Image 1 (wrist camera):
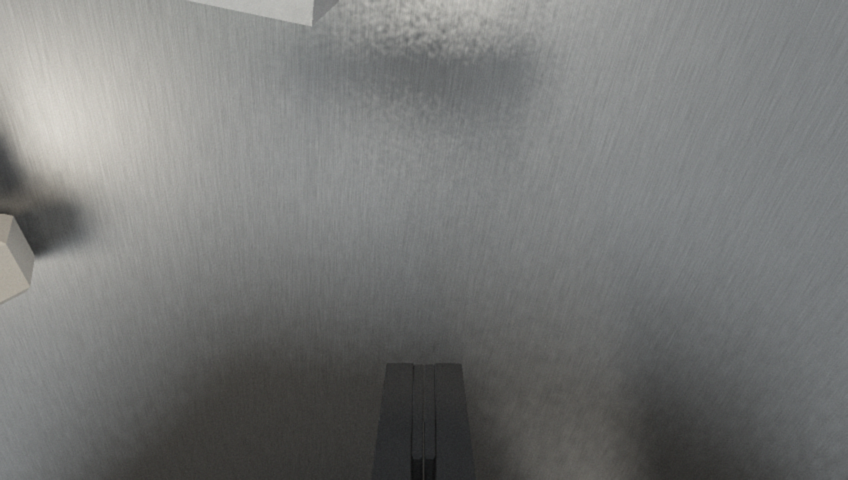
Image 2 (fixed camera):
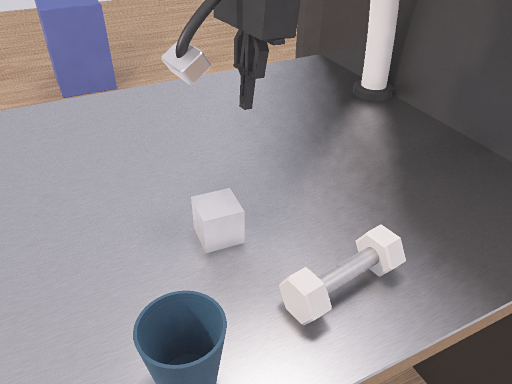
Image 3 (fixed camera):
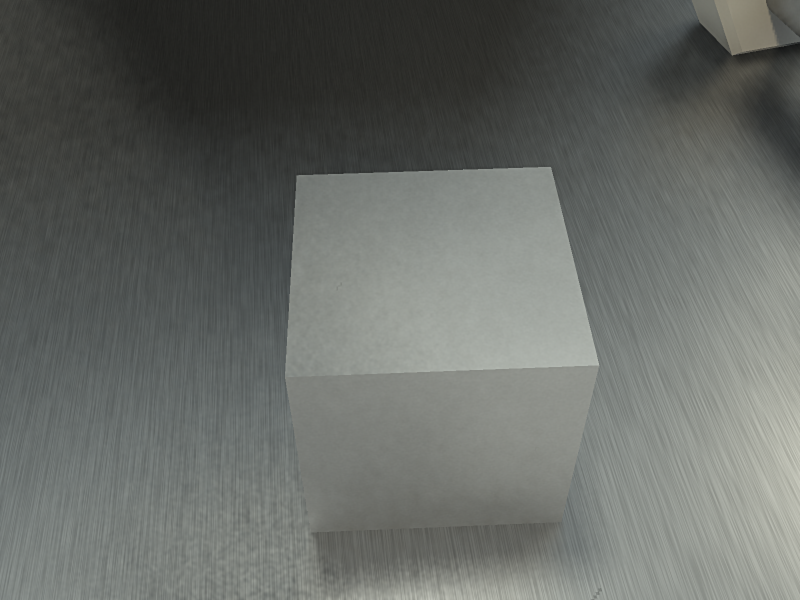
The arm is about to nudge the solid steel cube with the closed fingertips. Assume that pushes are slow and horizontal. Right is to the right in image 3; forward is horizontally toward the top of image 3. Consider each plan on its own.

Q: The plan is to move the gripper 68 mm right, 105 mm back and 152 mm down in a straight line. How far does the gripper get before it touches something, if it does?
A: About 127 mm

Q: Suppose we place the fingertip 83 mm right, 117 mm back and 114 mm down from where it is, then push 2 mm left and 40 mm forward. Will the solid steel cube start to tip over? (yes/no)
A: no

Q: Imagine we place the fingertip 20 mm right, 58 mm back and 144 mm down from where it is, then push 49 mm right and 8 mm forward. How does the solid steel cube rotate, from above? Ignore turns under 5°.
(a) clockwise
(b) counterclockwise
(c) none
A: a

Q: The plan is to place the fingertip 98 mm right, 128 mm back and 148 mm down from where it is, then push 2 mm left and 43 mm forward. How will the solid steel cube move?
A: It slides, and turns counterclockwise by about 10° (seen from above).

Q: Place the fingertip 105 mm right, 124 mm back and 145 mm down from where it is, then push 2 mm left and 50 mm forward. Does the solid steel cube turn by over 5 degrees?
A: Yes

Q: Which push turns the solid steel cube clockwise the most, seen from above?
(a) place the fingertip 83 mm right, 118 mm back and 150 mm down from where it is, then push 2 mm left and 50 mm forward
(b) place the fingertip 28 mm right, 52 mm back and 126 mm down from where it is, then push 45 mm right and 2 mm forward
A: (b)

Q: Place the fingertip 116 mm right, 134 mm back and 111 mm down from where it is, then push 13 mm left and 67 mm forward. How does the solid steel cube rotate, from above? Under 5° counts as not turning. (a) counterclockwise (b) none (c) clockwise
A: a

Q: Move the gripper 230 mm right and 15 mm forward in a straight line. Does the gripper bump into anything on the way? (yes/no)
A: no

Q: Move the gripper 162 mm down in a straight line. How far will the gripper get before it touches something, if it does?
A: About 156 mm

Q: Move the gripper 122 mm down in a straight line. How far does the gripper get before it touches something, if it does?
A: All the way
